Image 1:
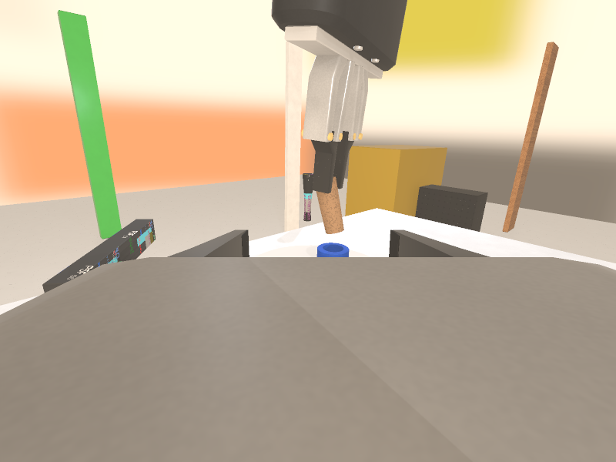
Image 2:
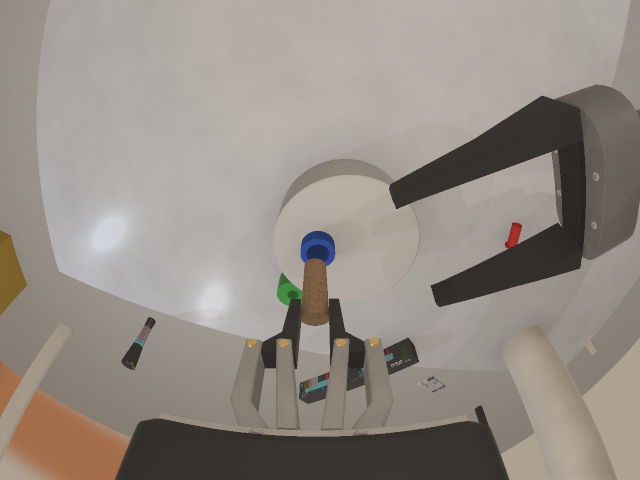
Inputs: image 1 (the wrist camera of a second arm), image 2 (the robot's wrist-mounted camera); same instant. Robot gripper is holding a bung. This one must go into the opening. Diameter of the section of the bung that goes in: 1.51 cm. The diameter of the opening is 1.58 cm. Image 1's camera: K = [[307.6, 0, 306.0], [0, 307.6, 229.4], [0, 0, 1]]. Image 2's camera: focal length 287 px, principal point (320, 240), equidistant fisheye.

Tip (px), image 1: (334, 231)
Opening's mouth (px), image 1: (333, 248)
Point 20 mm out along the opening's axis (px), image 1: (334, 222)
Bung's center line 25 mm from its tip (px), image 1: (328, 198)
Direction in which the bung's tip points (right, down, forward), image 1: [0.20, 0.96, 0.19]
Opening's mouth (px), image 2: (317, 254)
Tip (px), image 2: (315, 265)
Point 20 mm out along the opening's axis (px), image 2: (317, 272)
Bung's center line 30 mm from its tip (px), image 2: (315, 305)
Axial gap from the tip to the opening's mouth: 12.8 mm
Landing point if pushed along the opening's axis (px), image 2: (315, 254)
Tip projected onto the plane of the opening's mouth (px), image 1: (333, 247)
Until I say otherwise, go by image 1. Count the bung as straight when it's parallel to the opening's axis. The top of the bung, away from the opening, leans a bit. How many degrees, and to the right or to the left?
14° to the left
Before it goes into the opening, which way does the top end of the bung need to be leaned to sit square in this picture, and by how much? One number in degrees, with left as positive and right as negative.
-14°
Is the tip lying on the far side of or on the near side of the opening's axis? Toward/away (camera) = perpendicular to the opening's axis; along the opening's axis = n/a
Far side
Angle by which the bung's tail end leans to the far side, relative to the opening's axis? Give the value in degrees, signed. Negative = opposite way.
5
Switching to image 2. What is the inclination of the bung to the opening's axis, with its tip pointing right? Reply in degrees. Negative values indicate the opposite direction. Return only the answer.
-1
